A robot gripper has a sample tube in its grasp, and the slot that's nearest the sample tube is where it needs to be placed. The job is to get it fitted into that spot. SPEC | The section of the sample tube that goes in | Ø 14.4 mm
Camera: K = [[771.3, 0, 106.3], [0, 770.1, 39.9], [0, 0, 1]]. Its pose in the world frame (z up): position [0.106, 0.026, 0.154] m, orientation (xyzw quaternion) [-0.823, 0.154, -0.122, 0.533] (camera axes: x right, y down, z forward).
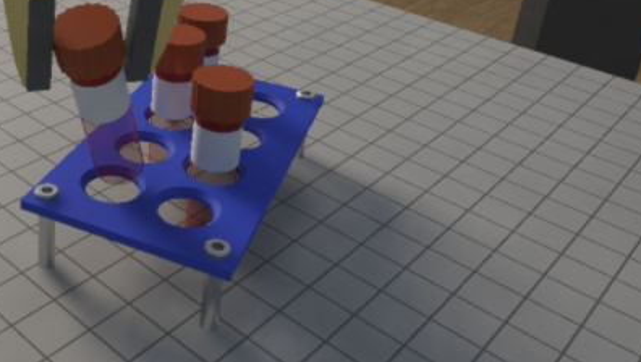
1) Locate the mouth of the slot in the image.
(112, 182)
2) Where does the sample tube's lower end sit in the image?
(120, 167)
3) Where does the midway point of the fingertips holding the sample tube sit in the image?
(86, 77)
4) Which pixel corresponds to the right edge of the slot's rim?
(140, 184)
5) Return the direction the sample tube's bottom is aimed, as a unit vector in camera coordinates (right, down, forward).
[0.18, 0.75, 0.64]
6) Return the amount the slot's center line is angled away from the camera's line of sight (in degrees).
56 deg
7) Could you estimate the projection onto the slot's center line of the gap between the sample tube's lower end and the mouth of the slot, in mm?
4.2 mm
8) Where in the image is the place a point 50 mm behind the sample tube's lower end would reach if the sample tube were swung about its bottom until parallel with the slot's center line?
(128, 9)
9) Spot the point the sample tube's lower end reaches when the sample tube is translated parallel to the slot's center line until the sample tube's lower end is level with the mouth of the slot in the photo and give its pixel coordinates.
(119, 179)
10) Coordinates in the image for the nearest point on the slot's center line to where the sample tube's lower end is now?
(113, 170)
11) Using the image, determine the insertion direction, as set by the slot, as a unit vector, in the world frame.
[0.00, 0.00, -1.00]
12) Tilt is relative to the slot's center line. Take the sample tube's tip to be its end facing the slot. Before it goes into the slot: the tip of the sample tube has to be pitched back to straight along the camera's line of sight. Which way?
Toward the lens
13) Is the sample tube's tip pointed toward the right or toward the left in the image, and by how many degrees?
Toward the right, 11°
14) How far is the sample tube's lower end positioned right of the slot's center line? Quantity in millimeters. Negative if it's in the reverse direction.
2.0
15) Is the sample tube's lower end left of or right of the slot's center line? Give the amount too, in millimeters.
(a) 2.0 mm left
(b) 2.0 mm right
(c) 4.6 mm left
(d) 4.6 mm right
b
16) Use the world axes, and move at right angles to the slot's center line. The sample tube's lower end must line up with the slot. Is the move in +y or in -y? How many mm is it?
-y, 1.0 mm
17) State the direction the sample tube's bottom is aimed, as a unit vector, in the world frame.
[0.30, 0.18, -0.94]
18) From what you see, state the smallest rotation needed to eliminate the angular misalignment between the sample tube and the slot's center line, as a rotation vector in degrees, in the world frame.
[-11, 18, 0]
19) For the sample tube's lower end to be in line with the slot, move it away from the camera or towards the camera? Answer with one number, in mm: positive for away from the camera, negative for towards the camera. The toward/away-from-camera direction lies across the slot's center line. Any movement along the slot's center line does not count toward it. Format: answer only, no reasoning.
-2.0
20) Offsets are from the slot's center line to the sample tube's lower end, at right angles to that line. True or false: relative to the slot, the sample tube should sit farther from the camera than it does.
False
